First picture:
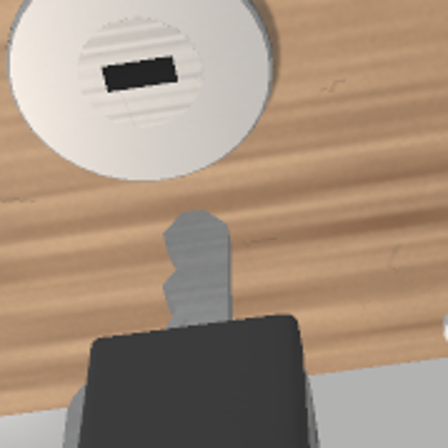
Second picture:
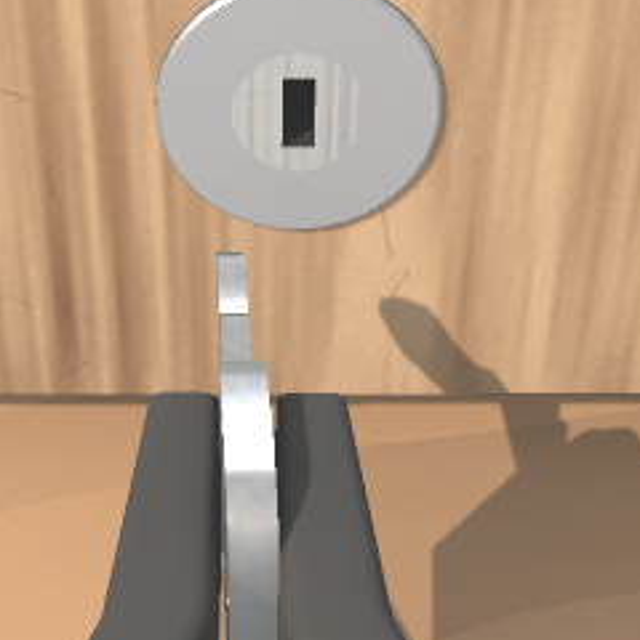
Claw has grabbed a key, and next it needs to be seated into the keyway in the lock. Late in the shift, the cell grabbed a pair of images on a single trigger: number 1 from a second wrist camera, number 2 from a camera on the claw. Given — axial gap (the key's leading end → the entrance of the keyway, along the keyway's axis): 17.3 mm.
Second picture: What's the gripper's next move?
Tilt the key's rear end 3° to the left, pivoting on its tip. Move the key 6 mm to the right and 4 mm toward the viewer. Then slide it straight in.
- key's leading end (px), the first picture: (195, 220)
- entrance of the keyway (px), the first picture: (139, 74)
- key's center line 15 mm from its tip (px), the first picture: (192, 318)
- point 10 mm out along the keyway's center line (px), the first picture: (136, 129)
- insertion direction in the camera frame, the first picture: [-0.01, -0.64, 0.77]
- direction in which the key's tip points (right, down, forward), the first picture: [-0.01, -0.61, 0.80]
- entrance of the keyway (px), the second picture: (298, 113)
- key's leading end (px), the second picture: (229, 261)
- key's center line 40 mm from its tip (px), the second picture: (252, 607)
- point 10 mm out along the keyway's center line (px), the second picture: (301, 171)
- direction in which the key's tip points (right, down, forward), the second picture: [-0.06, -0.65, 0.76]
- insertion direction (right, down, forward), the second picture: [-0.01, -0.64, 0.77]
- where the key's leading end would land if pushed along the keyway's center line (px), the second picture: (231, 155)
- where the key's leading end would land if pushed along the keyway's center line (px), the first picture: (196, 119)
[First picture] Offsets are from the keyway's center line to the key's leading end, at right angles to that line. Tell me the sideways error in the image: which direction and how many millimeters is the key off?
Right, 6 mm
